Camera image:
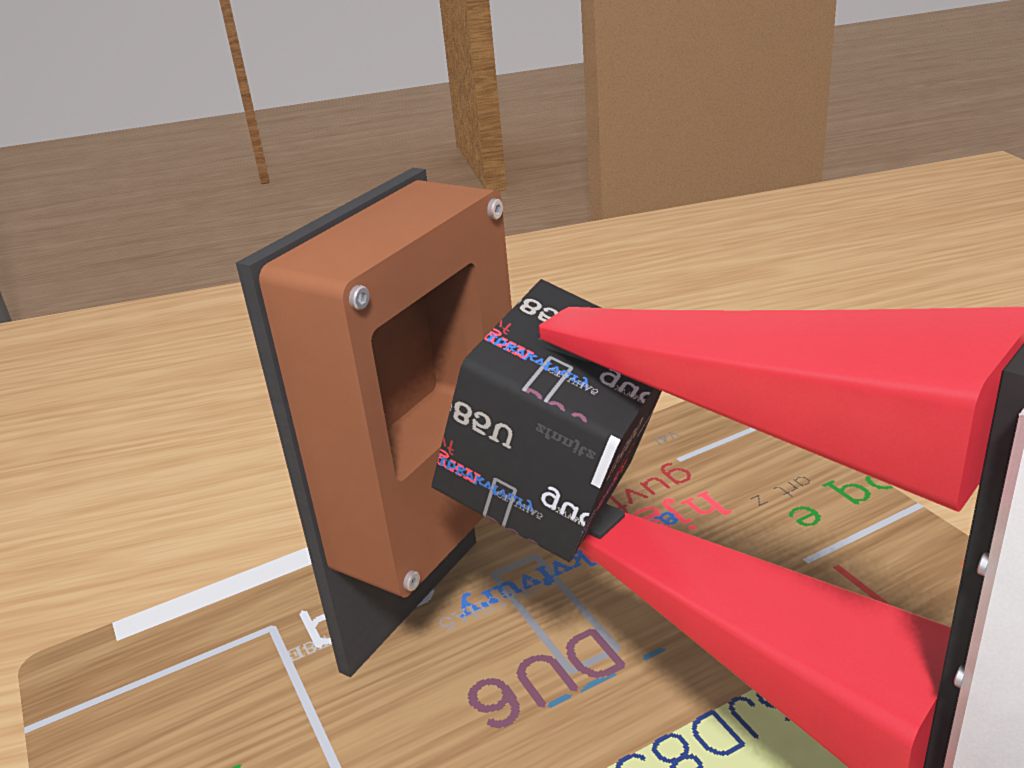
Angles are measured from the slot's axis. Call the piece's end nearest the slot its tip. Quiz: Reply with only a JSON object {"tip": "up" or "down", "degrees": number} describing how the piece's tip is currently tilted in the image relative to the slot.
{"tip": "up", "degrees": 13}

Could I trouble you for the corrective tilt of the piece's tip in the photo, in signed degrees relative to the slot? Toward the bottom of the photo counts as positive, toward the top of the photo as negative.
+13°

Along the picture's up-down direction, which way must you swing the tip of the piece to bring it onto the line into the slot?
Downward

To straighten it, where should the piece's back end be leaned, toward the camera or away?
It should be leaned toward the camera.

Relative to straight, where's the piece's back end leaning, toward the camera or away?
It's leaning away from the camera.
